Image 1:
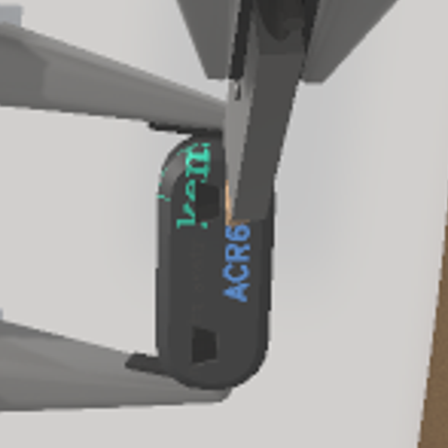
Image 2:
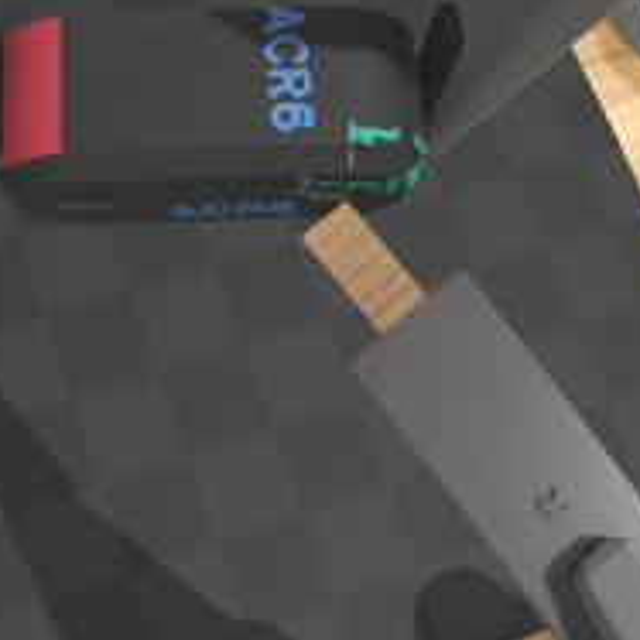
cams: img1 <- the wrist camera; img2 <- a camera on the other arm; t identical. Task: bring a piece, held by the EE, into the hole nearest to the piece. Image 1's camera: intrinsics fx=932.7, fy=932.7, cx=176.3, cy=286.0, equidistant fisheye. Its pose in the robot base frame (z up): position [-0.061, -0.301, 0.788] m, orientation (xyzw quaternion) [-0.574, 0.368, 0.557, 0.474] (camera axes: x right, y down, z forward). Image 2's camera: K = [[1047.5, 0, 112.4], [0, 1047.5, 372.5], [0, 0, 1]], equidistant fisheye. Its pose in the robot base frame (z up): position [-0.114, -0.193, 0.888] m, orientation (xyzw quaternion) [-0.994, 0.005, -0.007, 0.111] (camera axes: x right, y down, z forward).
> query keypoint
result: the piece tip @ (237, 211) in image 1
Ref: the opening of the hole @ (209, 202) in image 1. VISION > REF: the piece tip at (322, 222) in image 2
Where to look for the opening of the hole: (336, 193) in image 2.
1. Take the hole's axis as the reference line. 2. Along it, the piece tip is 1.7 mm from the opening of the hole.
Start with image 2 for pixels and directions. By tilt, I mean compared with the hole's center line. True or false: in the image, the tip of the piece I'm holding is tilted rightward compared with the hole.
False
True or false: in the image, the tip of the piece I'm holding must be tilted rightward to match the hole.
True
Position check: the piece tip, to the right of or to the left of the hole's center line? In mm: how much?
Left, 2 mm
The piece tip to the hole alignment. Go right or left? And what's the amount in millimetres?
Right, 2 mm
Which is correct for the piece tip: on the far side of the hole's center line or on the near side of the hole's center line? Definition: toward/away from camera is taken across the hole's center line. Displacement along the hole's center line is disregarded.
Far side
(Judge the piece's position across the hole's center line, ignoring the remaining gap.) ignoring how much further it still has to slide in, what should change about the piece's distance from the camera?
make it closer
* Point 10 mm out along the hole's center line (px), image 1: (211, 215)
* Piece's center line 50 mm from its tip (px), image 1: (270, 20)
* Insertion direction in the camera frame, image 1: [0.01, -0.28, 0.96]
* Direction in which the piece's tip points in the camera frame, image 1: [-0.02, 0.35, 0.93]
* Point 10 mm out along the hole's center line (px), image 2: (343, 293)
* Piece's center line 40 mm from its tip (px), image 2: (567, 530)
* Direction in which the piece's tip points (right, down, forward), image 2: [-0.62, -0.77, 0.13]
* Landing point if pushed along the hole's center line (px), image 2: (321, 206)
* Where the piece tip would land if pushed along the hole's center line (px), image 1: (236, 209)
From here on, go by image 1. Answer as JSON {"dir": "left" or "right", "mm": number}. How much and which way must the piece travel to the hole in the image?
{"dir": "left", "mm": 4}
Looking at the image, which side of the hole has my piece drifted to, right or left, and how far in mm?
Right, 4 mm
